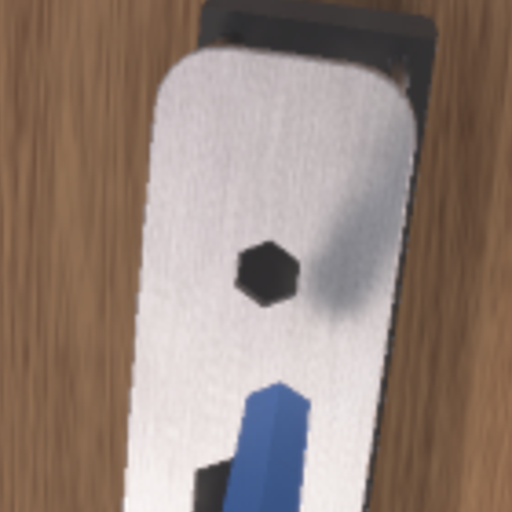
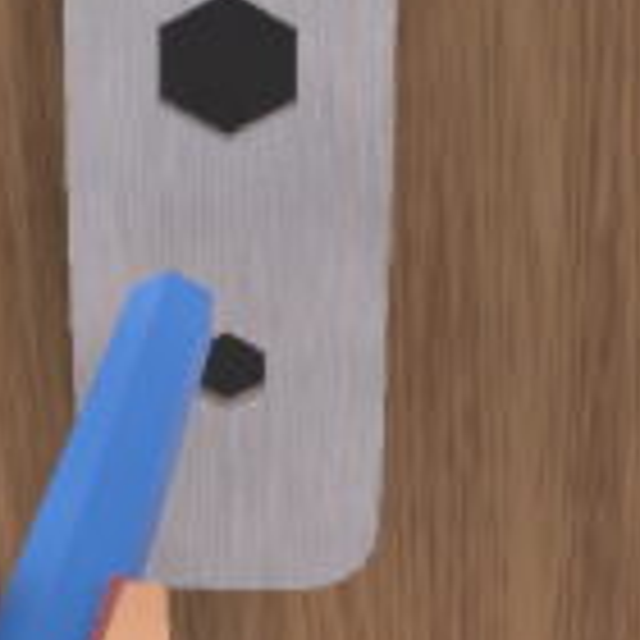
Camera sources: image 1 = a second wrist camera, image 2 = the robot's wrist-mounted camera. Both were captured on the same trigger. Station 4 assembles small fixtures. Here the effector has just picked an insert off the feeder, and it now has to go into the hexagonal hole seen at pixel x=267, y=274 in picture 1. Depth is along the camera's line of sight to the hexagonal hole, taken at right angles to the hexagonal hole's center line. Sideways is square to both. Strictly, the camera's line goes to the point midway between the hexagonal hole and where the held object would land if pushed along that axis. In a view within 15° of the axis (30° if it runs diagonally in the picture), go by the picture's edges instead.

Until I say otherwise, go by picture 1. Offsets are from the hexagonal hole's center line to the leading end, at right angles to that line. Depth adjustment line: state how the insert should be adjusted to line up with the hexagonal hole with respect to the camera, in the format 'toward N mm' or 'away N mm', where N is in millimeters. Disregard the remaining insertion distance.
toward 14 mm
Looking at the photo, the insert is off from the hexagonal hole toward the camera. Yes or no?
No
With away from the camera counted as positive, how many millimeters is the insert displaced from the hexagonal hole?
14 mm
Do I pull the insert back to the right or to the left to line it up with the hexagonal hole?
left
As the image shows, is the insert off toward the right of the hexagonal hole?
Yes
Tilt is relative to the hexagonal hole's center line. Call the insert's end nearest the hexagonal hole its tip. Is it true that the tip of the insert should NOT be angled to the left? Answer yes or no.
yes
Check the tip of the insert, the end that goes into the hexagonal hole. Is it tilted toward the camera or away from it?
Away from it
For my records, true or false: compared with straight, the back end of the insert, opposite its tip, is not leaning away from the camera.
True
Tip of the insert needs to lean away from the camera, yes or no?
No
